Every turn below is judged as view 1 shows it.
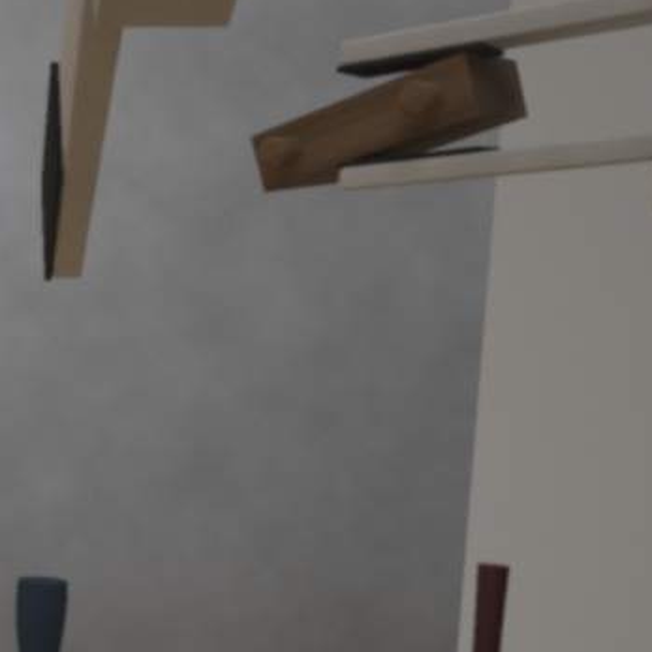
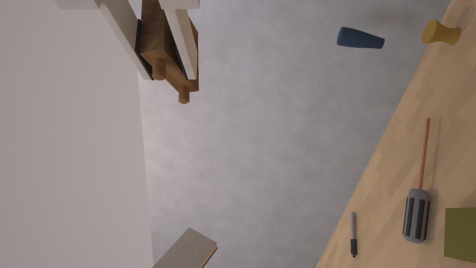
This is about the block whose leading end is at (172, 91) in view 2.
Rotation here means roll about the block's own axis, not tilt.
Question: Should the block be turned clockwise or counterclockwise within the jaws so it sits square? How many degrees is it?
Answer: Clockwise, 12.7°

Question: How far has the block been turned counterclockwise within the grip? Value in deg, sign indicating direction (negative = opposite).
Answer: 12.7
